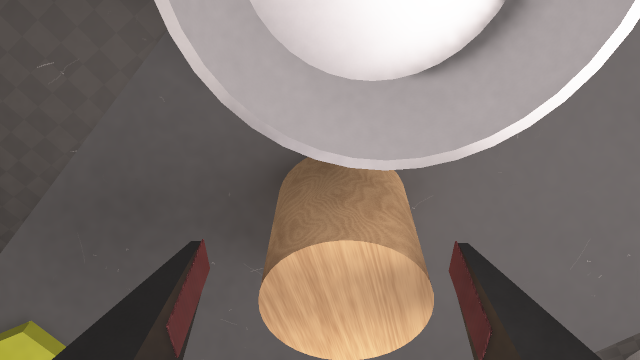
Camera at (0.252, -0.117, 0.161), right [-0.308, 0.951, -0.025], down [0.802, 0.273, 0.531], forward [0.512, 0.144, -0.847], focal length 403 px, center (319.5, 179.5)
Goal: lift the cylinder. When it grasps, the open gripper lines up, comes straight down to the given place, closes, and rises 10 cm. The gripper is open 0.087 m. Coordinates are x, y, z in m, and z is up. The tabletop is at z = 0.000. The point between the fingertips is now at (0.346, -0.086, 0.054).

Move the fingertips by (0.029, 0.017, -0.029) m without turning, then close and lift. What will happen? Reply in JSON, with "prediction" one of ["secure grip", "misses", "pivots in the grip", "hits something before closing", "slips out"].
{"prediction": "secure grip"}

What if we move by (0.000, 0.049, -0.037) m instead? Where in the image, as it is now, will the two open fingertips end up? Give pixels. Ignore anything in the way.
(334, 225) and (529, 226)

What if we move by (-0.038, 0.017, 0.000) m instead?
(280, 182) and (559, 183)

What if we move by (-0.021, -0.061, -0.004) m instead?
(32, 152) and (303, 152)

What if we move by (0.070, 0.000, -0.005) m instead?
(184, 354) and (375, 357)
